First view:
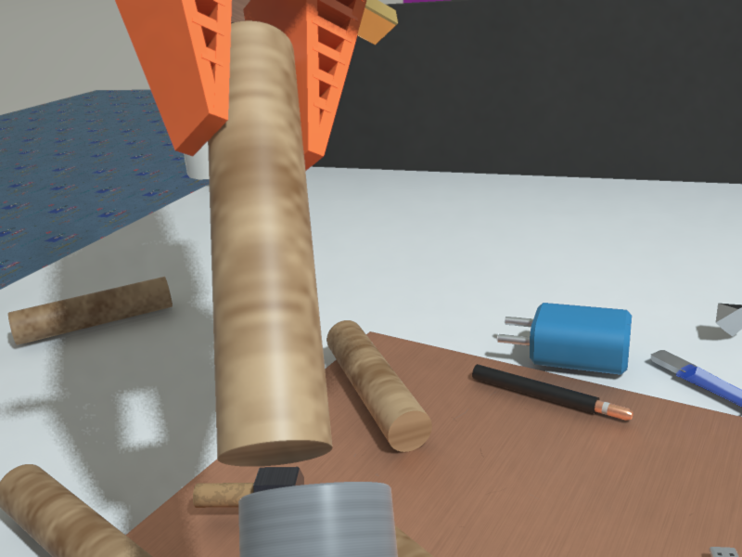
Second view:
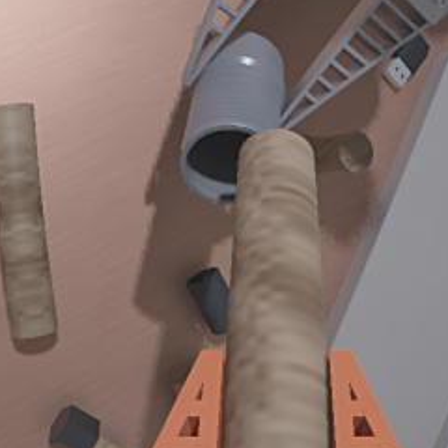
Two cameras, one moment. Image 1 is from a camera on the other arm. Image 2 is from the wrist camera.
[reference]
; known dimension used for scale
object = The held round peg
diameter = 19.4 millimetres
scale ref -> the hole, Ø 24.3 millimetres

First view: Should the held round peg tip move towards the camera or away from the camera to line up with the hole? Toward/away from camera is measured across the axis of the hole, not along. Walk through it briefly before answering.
The first view: tip at x=275, y=454, hole at x=315, y=493
The second view: tip at x=276, y=159, hole at x=229, y=166
Let g be the gap along the axis, d the offset away from the first view's camera, and s the offset to the right in the first view
s ≈ -6.7 mm
In the first view it looks 6.9 mm out along the axis: 0.99 g - 0.11 d = 6.9
In the second view it looks -3.0 mm out along the axis: 0.58 g + 0.72 d - 0.39 s = -3.0
Solving: g = 5.6 mm, d = -12.3 mm
=> away
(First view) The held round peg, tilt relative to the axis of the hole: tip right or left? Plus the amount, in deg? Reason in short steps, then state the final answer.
Tip at x=275, y=454
50 mm back along its center line: x=259, y=202
If it were straight, that would be at x=265, y=196
The difference has a component of 6.5 px left
At about 5.09 px/mm, that's 6.5 / 5.09 = 1.3 mm
Its tail end leans asin(1.3 / 50) = 1° that way, so its tip points right
=> right, 1 degree
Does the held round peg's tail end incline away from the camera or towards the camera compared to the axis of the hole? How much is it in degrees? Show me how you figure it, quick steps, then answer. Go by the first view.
Tip at x=275, y=454
50 mm back along its center line: x=259, y=202
If it were straight, that would be at x=265, y=196
The difference has a component of 5.1 px away from the camera
At about 2.51 px/mm, that's 5.1 / 2.51 = 2.0 mm
Its tail end leans asin(2.0 / 50) = 2° that way, so its tip points towards the camera
=> away, 2 degrees
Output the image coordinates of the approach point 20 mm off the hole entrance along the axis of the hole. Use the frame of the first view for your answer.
x=309, y=386
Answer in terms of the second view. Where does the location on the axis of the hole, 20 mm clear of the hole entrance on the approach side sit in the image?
x=225, y=213
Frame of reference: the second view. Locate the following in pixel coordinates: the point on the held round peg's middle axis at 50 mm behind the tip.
x=276, y=311
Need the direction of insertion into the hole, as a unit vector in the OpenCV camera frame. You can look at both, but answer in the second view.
[0.00, -0.81, 0.59]
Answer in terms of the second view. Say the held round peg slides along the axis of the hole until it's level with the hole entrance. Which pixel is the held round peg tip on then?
x=276, y=147
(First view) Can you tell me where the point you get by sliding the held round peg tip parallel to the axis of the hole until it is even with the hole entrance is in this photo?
x=276, y=487
